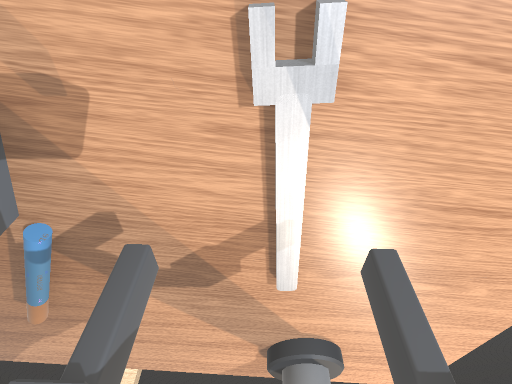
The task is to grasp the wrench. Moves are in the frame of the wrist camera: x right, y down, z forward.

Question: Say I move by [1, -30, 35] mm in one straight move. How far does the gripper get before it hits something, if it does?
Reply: All the way

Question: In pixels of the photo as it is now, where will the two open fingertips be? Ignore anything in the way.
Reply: [177, 194] and [343, 197]

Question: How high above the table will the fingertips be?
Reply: 6 mm

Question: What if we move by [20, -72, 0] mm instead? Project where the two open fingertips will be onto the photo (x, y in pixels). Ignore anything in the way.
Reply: [196, 106] and [405, 109]

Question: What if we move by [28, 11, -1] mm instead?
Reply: [213, 279] and [424, 284]

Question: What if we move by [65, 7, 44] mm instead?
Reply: [281, 251] and [439, 254]
